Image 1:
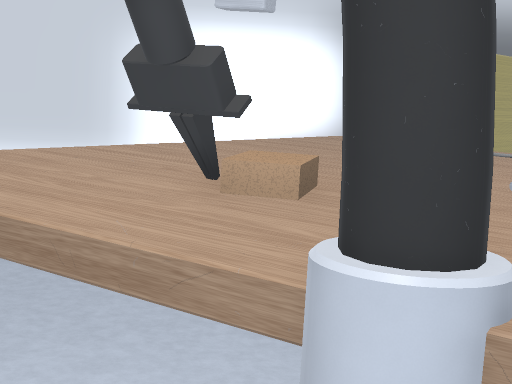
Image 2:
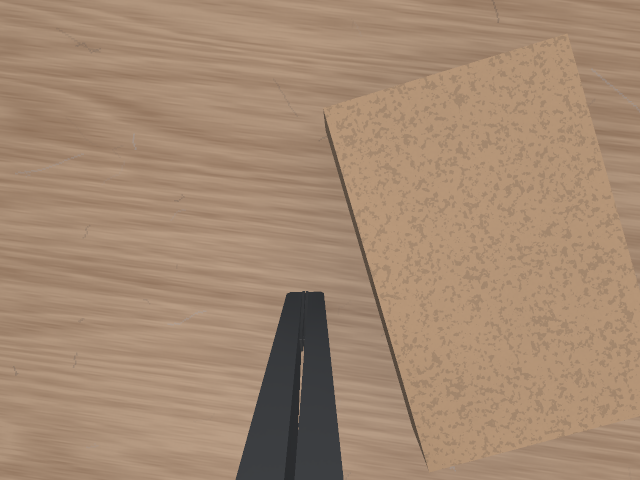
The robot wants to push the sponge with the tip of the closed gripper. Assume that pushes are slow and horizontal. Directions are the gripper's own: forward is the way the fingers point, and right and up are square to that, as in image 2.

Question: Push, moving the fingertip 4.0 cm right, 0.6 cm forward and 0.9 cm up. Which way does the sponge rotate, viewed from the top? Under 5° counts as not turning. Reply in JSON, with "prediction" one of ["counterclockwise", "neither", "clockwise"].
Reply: {"prediction": "neither"}
